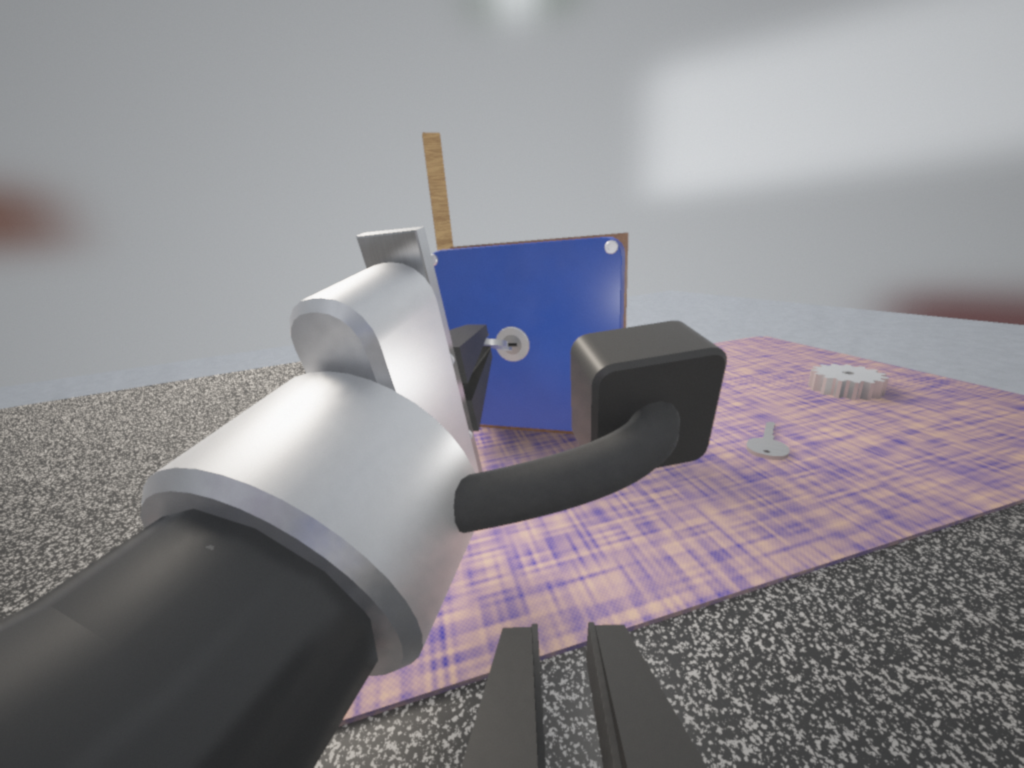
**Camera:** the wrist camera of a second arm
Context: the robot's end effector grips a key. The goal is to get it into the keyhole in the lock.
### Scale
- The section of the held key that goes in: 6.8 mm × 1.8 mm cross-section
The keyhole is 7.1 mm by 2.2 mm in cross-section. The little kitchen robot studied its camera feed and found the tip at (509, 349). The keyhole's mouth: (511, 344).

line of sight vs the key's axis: 19°
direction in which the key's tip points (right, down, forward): [0.31, -0.02, 0.95]
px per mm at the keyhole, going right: 1.5
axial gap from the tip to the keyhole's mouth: 7 mm
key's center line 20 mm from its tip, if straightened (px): (498, 358)
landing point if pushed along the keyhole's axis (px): (513, 346)
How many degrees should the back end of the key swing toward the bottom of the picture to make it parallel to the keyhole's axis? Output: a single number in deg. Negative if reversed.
19
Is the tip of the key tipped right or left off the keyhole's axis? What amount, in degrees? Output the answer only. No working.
1° right
